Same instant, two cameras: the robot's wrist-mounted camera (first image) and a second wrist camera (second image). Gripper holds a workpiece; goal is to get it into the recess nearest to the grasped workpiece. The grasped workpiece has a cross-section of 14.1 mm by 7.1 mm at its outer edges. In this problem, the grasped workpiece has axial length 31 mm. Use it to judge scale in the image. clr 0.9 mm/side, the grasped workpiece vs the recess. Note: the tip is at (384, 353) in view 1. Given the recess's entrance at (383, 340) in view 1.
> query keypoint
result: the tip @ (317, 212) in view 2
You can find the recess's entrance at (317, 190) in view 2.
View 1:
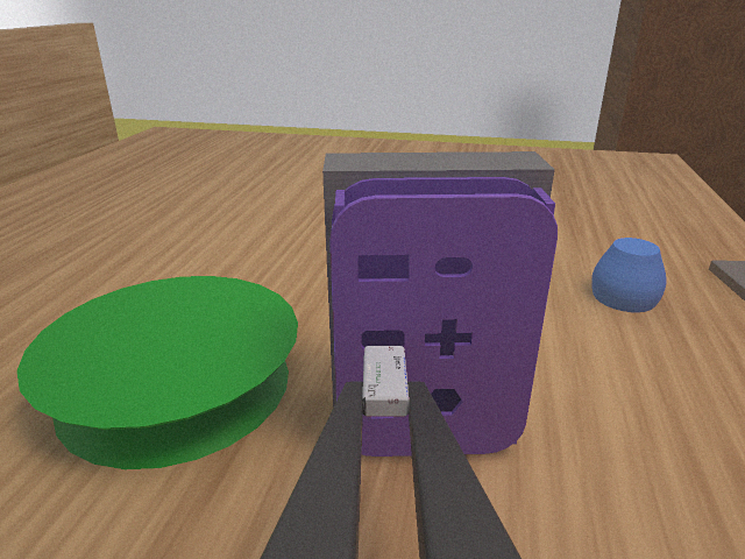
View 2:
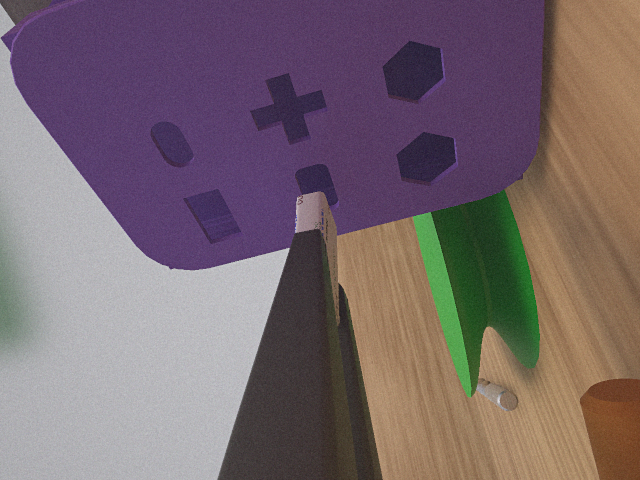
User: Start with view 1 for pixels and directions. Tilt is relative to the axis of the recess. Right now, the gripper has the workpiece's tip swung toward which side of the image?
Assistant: Right

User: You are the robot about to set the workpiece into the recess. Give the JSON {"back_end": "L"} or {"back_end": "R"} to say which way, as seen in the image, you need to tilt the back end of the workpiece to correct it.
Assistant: {"back_end": "R"}

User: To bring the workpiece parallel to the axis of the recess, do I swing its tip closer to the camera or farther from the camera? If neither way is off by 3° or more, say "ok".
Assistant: closer

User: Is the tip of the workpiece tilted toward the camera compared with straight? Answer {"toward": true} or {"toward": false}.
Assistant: {"toward": false}
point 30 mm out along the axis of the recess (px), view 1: (387, 393)
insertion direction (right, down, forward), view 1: [-0.03, -0.47, 0.88]
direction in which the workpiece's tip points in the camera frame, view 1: [0.00, -0.40, 0.92]
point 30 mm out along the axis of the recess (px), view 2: (325, 270)
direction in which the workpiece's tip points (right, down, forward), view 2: [0.00, -0.71, 0.70]
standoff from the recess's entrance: 9 mm
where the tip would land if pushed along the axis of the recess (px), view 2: (315, 190)
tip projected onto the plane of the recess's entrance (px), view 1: (383, 339)

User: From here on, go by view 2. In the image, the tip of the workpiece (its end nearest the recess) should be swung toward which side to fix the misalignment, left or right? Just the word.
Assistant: left
